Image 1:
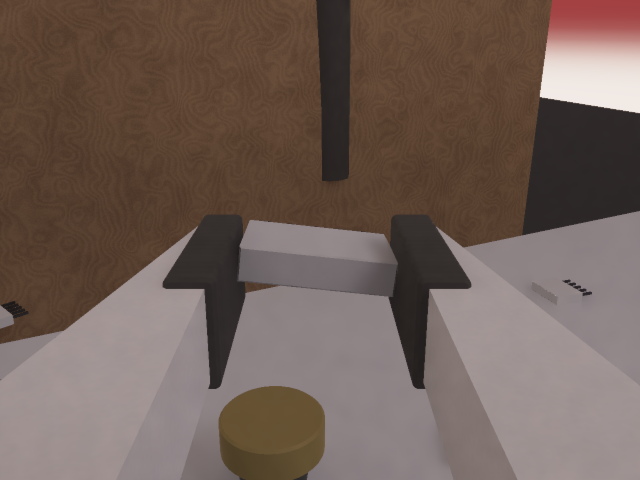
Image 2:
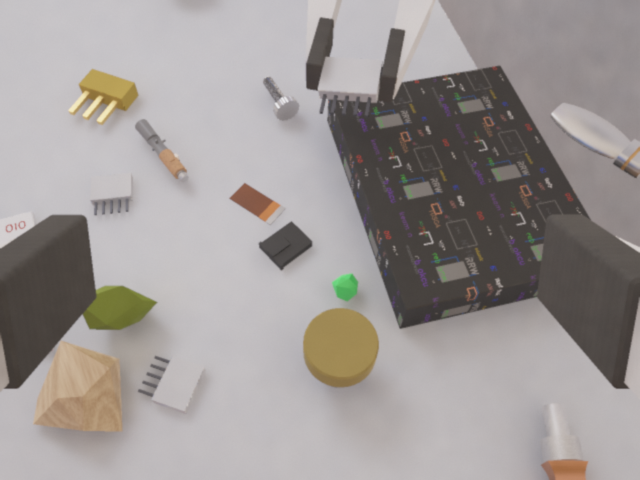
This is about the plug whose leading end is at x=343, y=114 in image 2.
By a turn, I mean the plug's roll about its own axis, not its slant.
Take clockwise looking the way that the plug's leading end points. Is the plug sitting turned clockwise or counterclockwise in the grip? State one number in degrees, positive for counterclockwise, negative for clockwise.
-7

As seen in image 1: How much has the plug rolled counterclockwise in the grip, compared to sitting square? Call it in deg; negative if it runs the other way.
-7
